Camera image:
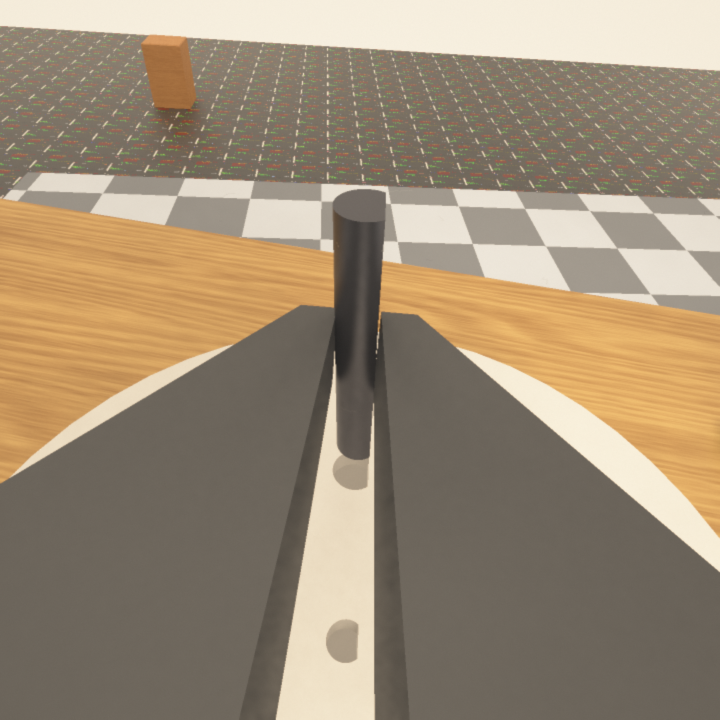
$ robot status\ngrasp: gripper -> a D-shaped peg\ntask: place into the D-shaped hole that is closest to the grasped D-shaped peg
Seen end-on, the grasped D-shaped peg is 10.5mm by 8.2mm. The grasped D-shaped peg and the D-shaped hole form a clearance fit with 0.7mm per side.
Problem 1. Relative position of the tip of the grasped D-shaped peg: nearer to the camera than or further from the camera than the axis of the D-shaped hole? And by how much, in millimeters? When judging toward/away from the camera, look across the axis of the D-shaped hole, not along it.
2.0 mm nearer

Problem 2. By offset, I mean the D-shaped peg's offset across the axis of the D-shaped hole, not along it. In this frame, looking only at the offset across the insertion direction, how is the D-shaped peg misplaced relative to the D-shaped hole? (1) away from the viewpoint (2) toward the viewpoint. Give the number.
2

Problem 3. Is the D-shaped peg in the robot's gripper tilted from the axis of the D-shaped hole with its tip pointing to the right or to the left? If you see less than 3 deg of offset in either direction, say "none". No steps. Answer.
none

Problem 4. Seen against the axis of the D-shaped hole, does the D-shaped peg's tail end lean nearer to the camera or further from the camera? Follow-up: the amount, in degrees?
0.0 deg
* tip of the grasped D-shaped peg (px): [358, 441]
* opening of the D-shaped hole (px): [354, 470]
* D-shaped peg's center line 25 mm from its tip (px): [360, 371]
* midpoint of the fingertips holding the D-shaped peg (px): [356, 346]
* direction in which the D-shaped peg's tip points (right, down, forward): [-0.03, 0.70, 0.71]
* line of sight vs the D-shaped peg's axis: 35.4 deg
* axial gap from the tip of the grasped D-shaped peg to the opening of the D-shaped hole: 16.0 mm
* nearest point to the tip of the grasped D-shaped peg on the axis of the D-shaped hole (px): [358, 434]
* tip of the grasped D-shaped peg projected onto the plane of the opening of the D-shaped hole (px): [354, 476]
